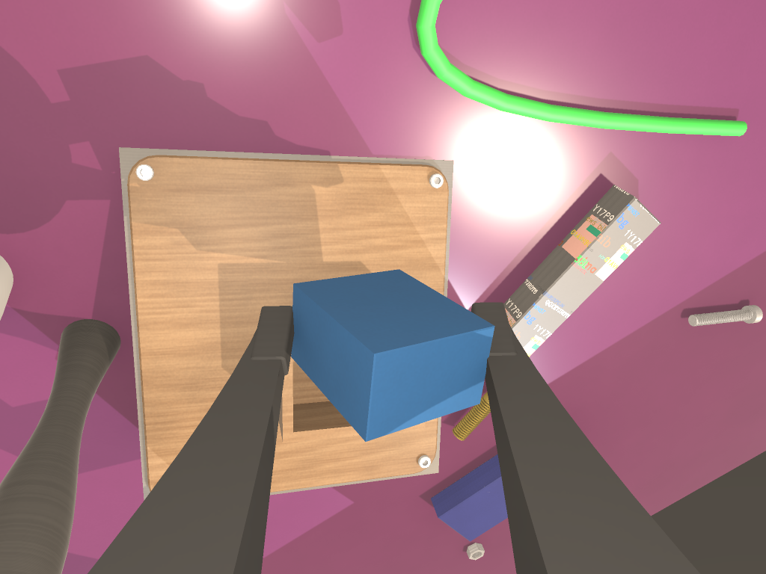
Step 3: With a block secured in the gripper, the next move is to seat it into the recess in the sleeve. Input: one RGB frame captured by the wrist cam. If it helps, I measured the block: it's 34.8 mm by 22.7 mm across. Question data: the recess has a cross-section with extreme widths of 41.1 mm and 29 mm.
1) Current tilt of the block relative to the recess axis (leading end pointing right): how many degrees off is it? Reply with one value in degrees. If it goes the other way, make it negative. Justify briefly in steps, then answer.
Leading end at [346, 311]
30 mm back along its center line: [404, 358]
If it were straight, that would be at [371, 340]
The difference has a component of 34.9 px right
At about 3.91 px/mm, that's 34.9 / 3.91 = 8.9 mm
Its back end leans asin(8.9 / 30) = 17° that way, so its leading end points left
So: -17
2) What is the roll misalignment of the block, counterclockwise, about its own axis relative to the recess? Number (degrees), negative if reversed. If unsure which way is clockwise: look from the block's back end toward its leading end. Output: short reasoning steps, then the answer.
Across its leading end, its midline runs from [344, 345] to [349, 275]
Matched to the recess, that would run from [343, 345] to [349, 275]
So it's rolled about 1° counterclockwise
So: +1
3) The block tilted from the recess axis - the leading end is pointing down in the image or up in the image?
up
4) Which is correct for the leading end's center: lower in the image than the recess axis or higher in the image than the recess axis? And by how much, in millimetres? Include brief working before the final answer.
Leading end at [346, 311], recess at [357, 383]
Gap along the axis ≈ 7.5 mm
Pushed straight in, it lands at [341, 305]
Its miss has a component of 79.4 px up in the image
Scale that way ≈ 3.03 px/mm
Offset = 79.4 / 3.03 = 26.2 mm
So: higher, 26.2 mm
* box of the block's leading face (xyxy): [290, 268, 398, 356]
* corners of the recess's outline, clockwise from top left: [292, 344], [419, 337], [416, 419], [293, 432]
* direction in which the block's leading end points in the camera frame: [-0.54, -0.36, 0.76]
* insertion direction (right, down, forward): [-0.27, -0.19, 0.94]
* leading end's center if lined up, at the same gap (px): [362, 392]
